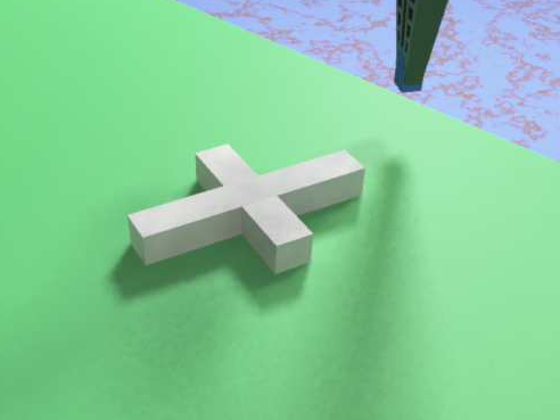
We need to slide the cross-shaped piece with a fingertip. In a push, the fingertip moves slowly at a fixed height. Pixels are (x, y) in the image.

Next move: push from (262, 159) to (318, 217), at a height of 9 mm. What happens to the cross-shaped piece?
It slides, and turns clockwise by about 40° (seen from above).
